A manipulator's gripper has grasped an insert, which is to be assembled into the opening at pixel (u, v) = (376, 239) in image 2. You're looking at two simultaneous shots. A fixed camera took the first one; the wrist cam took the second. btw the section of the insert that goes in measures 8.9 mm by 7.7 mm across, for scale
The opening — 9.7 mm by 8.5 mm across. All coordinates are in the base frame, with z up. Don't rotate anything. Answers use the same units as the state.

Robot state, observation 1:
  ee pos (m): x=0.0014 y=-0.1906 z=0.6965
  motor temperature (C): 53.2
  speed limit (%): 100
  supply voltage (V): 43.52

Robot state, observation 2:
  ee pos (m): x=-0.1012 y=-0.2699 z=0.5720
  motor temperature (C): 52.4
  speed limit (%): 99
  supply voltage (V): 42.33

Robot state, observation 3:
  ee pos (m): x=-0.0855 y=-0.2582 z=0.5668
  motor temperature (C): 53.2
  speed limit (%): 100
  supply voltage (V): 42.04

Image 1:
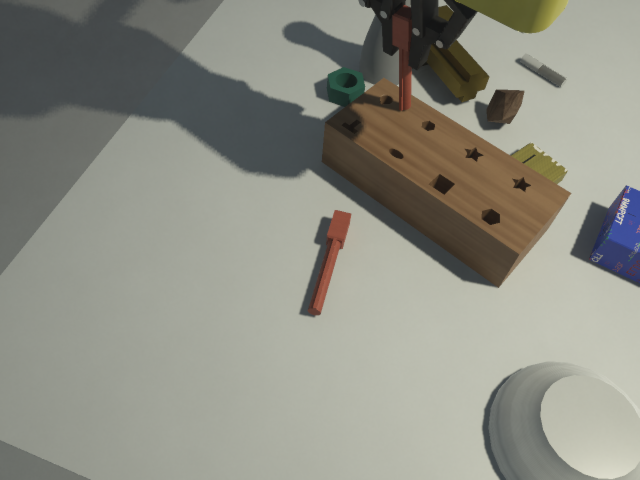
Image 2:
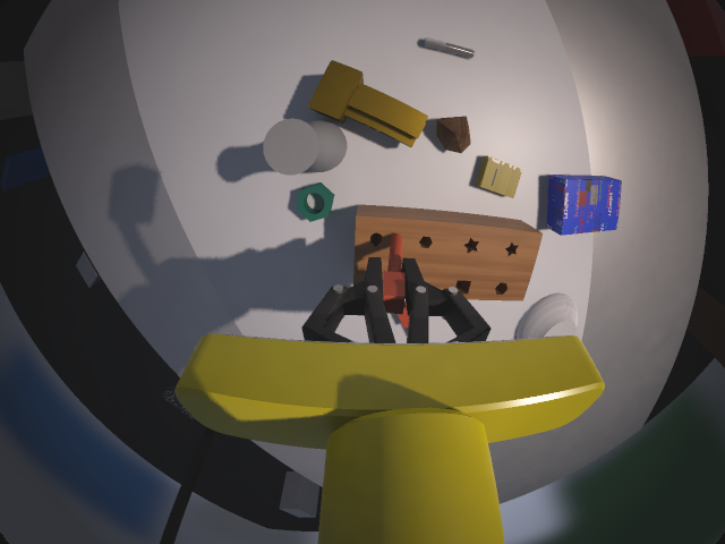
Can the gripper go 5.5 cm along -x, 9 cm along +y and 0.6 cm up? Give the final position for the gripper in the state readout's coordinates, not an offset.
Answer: x=-0.1405 y=-0.1682 z=0.5728

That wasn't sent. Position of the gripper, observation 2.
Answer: x=-0.1012 y=-0.2699 z=0.5720
